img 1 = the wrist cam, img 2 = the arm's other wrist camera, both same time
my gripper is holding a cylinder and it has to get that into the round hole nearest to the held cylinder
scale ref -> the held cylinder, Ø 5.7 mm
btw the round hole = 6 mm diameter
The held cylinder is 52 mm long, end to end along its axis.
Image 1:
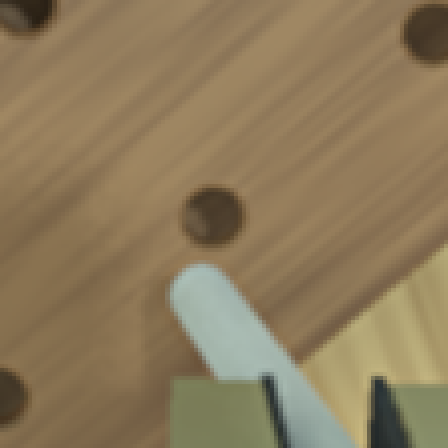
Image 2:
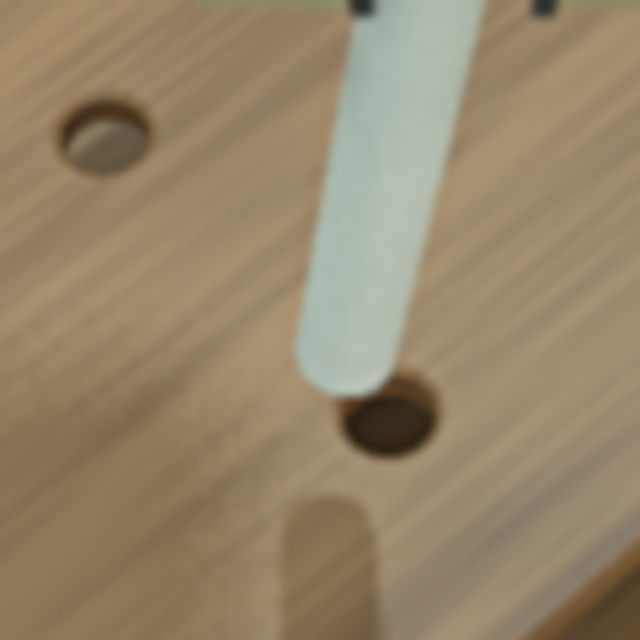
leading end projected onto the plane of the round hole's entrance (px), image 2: [353, 462]
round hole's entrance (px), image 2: [388, 412]
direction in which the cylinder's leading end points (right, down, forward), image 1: [-0.14, -0.11, 0.98]
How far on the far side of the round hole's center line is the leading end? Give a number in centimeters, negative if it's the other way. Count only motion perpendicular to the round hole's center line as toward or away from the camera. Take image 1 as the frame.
0.3
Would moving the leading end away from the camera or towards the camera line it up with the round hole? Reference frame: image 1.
towards
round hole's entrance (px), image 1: [213, 218]
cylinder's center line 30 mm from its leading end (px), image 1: [282, 409]
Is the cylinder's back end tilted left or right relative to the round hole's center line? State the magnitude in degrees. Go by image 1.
right, 8 degrees
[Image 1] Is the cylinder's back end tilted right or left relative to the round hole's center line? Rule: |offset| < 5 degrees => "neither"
right
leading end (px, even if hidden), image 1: [199, 293]
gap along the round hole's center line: 1.4 cm
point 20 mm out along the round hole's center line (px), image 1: [230, 277]
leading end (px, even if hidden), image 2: [344, 355]
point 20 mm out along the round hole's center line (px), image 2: [380, 243]
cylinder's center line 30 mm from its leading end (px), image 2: [411, 44]
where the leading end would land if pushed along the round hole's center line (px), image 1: [190, 252]
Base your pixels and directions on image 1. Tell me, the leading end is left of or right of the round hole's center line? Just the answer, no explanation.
left
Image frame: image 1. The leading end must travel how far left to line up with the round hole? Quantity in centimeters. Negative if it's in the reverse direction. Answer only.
-0.3
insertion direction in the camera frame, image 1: [0.01, -0.11, 0.99]
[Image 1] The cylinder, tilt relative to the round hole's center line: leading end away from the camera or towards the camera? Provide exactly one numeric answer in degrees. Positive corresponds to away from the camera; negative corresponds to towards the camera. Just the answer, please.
-2
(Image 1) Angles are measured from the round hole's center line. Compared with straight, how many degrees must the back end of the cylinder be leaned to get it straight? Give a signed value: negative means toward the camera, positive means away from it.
-2°
